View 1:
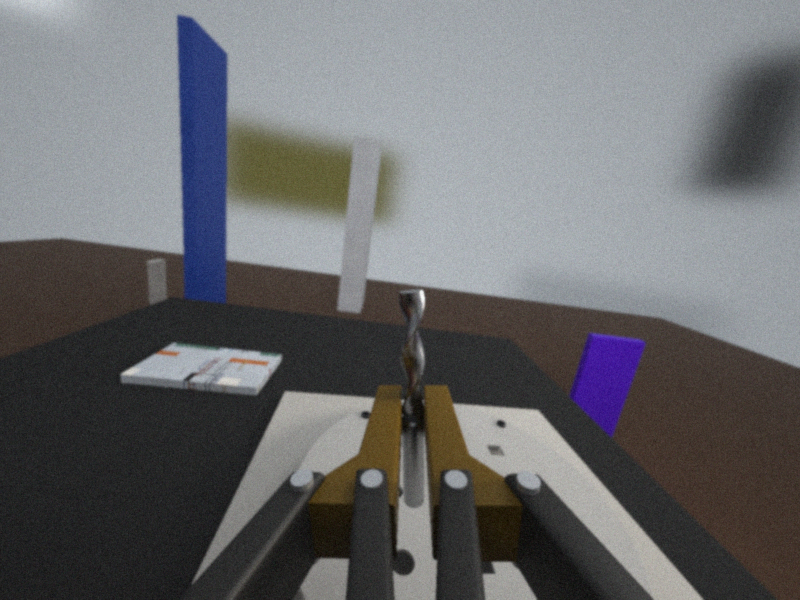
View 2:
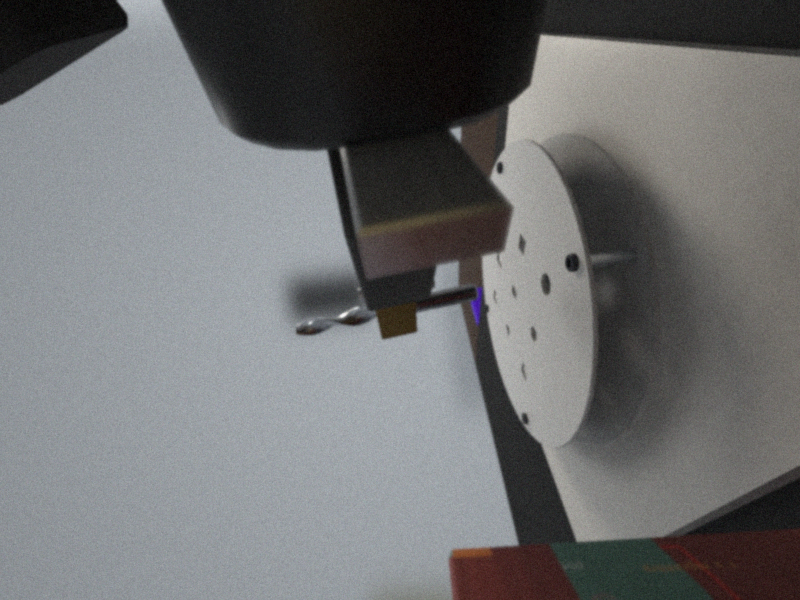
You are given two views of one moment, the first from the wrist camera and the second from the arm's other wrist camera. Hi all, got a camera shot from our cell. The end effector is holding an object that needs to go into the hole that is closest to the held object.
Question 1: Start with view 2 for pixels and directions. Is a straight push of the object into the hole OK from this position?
No. Tilt the object's back end 6 degrees toward the top of the picture and 8 degrees to the far side, pivoting on its leading end. Then slide it straight in.
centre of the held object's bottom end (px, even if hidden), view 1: [413, 500]
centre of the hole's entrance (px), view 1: [402, 561]
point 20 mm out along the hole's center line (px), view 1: [409, 522]
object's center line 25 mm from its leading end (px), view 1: [413, 443]
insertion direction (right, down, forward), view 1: [-0.14, 0.96, 0.24]
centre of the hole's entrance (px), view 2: [545, 284]
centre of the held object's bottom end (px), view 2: [475, 291]
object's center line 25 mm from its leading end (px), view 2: [421, 303]
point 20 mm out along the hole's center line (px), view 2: [500, 289]
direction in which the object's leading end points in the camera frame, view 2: [0.98, -0.21, 0.07]
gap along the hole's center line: 0.0311 m
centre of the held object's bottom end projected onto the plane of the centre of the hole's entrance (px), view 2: [546, 283]
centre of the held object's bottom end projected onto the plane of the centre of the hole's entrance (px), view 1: [401, 563]
